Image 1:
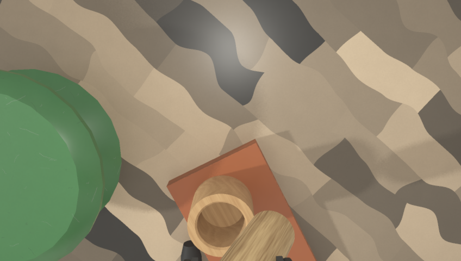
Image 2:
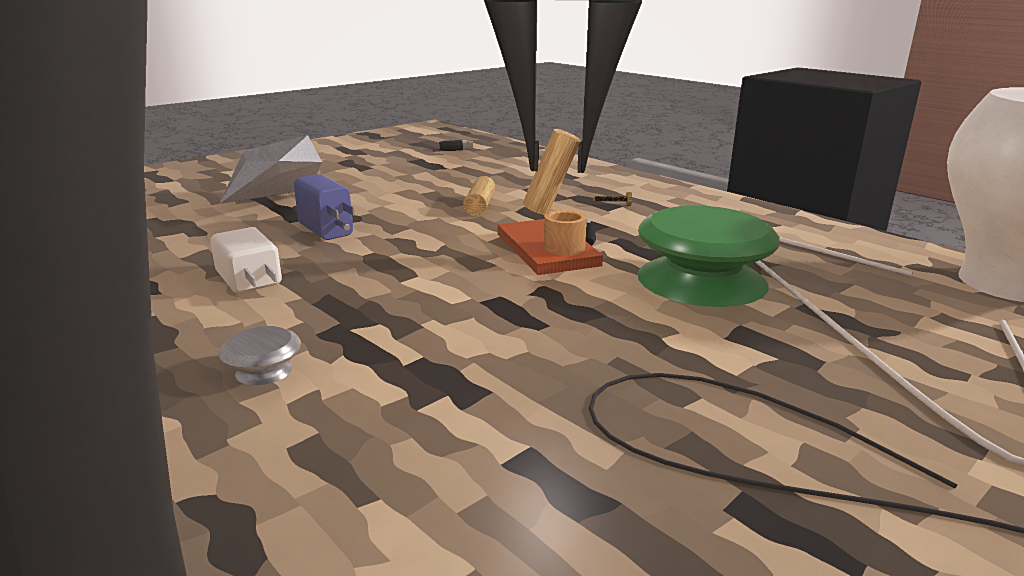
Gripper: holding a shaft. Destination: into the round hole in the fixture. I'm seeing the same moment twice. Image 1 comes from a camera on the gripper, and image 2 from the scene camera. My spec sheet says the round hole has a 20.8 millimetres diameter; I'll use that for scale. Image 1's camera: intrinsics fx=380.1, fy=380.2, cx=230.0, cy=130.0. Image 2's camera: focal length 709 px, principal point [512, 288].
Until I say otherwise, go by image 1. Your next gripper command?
Swing the shaft's rear end 21.7° right, pivoting on its tip. Move the shaft 20.8 mm left and 2.0 mm to the near side. Then guide it straight in.
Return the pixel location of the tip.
[271, 232]
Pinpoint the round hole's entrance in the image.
[221, 226]
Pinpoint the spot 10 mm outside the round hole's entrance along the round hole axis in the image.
[220, 237]
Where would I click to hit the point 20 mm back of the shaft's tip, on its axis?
[256, 257]
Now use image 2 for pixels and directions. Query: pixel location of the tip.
[535, 207]
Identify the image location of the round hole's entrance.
[565, 216]
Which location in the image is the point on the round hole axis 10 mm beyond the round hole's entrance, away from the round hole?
[566, 202]
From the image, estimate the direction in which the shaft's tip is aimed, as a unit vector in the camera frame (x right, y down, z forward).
[-0.37, 0.83, 0.41]
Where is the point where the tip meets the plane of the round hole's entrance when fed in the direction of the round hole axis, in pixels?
[535, 214]
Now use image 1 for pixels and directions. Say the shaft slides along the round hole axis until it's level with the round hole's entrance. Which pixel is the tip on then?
[270, 227]
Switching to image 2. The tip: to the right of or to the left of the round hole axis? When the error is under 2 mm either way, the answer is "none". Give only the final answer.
left
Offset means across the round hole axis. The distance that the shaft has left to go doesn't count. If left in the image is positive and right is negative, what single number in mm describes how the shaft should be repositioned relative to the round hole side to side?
-20.8 mm
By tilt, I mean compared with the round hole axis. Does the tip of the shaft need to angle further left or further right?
Further right
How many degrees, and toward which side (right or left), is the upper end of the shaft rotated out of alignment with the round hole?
21.7° to the right
